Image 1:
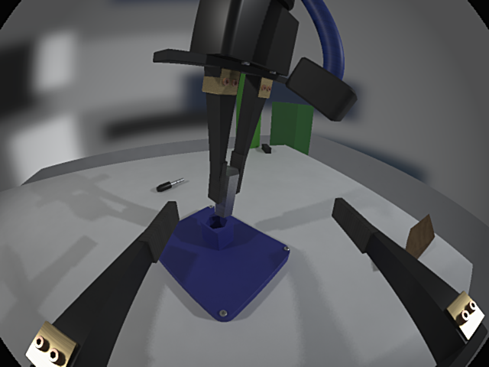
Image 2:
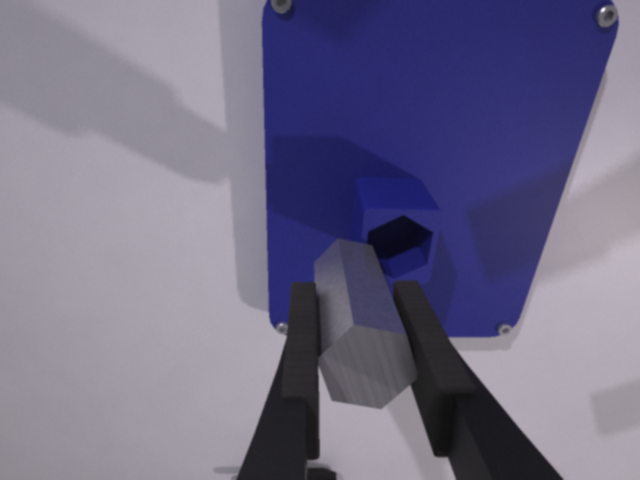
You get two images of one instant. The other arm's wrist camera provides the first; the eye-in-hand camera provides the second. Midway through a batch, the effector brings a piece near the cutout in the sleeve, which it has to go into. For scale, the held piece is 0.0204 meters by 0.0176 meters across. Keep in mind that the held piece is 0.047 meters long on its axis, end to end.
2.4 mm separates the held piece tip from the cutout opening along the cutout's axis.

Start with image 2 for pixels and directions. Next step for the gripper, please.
Tilt the piece's rear end 10 degrees away from the camera, pivoting on its tip. Roll it 19 degrees clockwise, as seen from its rear end. Shift the piece 16.0 mm right and 1.0 mm towards the camera. Then guide it straight in.
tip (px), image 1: (223, 211)
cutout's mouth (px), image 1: (216, 221)
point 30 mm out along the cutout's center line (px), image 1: (214, 195)
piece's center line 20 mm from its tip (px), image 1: (225, 195)
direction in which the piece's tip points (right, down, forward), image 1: [-0.17, 0.84, 0.52]
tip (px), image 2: (347, 269)
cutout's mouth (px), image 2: (398, 248)
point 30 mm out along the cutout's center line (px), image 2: (423, 313)
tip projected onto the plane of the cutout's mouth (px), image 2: (347, 264)
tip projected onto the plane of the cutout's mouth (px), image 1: (223, 212)
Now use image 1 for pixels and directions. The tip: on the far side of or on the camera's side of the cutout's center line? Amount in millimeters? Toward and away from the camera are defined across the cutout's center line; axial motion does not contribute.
14.3 mm to the far side
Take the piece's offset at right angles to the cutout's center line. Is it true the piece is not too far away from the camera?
No
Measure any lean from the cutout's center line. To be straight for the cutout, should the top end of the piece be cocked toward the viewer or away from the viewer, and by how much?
Away from the viewer, 7°
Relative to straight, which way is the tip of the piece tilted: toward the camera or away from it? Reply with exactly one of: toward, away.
away
